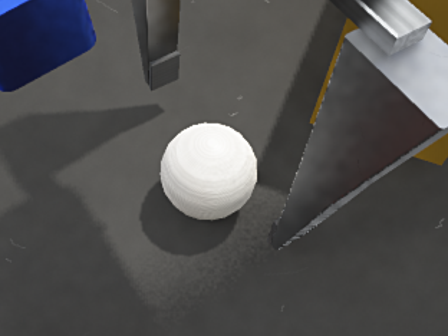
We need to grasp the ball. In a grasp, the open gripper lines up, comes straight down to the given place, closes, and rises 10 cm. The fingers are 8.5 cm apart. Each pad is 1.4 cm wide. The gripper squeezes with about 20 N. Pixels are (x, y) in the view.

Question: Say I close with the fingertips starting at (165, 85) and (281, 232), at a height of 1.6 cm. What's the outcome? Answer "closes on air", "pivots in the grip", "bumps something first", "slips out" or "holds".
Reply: holds
